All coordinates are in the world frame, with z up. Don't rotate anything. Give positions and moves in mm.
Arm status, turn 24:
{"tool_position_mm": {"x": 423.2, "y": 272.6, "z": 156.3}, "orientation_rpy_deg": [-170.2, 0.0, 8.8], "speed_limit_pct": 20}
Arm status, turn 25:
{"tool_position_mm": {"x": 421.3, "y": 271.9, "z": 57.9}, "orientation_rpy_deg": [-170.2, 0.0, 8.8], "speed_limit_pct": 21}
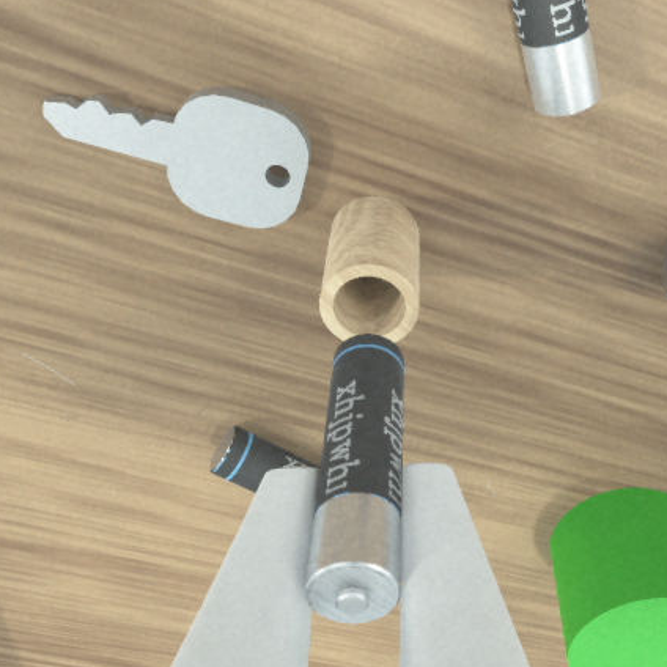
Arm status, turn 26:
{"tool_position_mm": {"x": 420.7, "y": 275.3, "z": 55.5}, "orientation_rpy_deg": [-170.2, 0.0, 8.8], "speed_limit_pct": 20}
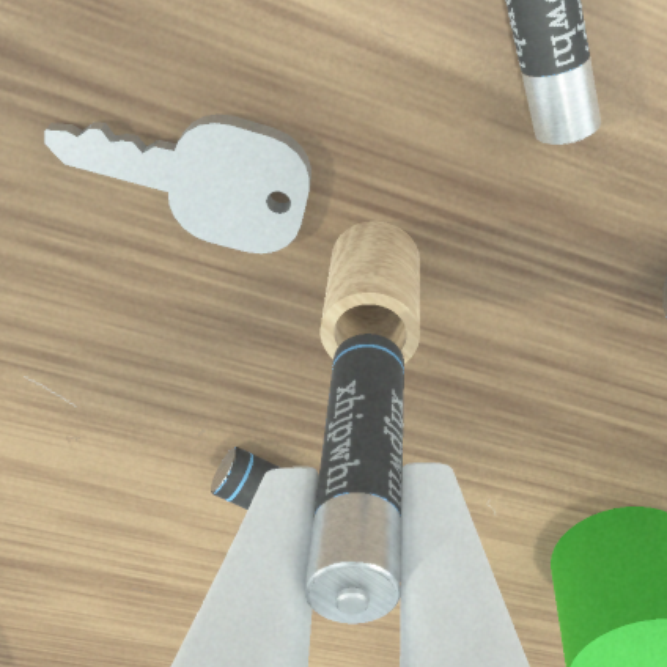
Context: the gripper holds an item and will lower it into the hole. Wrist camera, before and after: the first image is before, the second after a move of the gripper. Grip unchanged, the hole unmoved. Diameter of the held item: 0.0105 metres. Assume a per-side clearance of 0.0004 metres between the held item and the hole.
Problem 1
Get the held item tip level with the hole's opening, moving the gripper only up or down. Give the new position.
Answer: {"x": 420.7, "y": 275.3, "z": 48.5}
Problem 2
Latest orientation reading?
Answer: [-170.2, 0.0, 8.8]
